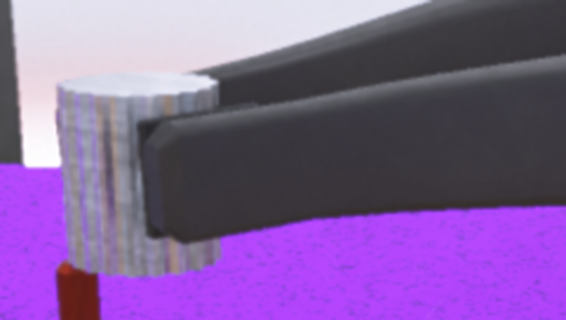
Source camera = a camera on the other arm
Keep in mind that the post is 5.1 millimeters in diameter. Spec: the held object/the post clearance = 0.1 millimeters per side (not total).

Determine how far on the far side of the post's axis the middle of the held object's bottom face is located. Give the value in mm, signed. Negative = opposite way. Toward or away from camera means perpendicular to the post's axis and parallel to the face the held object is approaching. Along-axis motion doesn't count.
0
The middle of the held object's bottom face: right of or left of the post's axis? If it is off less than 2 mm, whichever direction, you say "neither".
right
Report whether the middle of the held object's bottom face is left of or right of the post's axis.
right
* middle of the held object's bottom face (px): (145, 257)
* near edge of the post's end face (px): (76, 264)
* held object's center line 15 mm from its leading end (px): (139, 122)
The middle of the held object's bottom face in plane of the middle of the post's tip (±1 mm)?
yes
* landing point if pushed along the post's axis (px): (145, 258)
